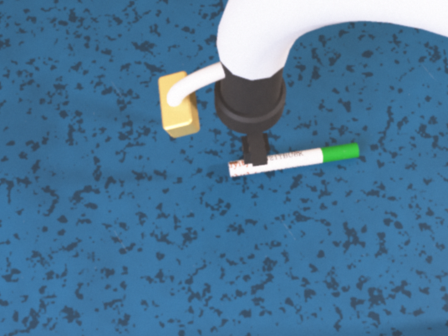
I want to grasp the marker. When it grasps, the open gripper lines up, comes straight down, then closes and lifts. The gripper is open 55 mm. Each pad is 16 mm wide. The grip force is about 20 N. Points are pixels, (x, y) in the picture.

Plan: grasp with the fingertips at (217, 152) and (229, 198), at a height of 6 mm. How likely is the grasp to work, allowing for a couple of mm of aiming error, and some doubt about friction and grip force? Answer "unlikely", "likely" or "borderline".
borderline
